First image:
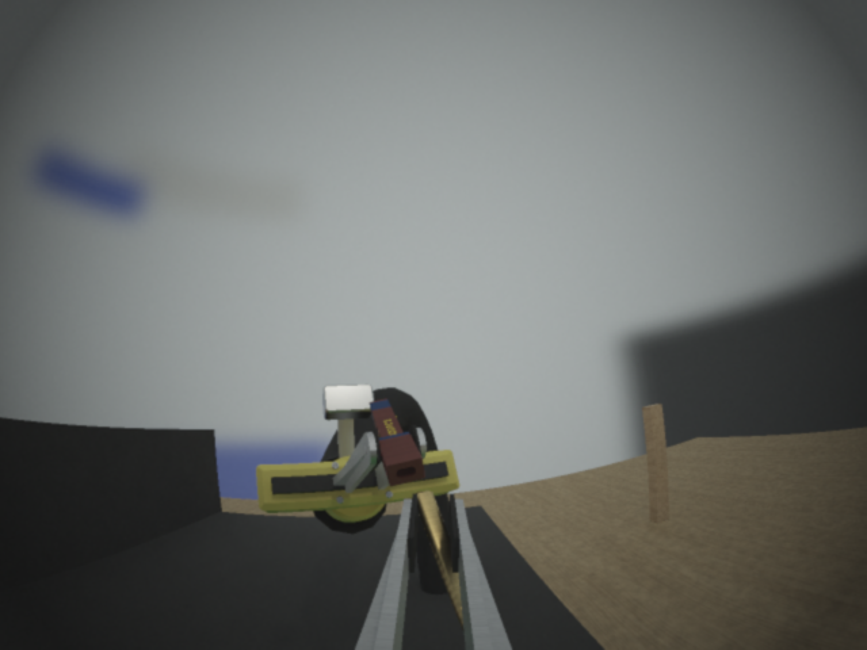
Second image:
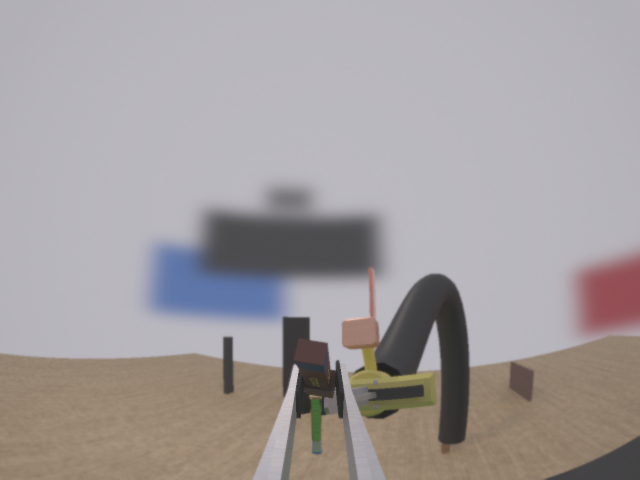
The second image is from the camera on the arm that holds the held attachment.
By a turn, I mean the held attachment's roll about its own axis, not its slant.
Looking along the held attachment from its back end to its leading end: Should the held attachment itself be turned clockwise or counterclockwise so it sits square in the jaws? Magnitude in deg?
Counterclockwise, 11 degrees
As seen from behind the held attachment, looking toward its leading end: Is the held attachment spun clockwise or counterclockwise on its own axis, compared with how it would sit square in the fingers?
Clockwise
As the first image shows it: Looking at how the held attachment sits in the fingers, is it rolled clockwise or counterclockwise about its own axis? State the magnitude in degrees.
Counterclockwise, 11 degrees
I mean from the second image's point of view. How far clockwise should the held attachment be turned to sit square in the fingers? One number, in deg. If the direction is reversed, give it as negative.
-11
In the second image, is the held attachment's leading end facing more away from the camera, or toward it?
Away
